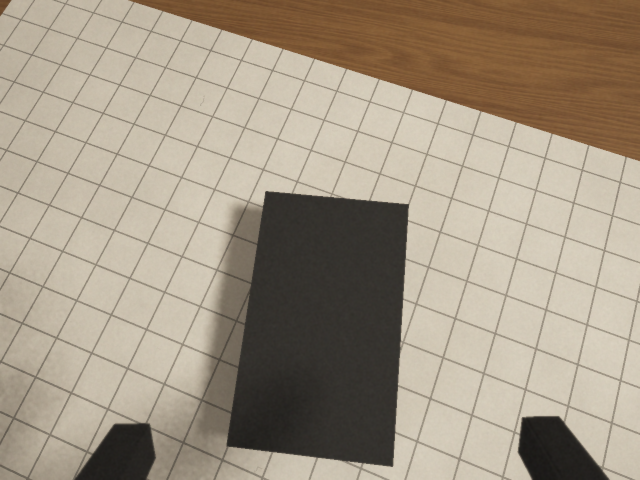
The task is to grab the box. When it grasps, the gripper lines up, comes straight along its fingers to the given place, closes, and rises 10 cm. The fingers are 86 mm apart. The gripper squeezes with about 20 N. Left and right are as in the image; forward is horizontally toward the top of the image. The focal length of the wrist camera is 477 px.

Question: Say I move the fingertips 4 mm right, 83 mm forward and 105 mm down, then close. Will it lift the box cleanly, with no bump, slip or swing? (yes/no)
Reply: yes
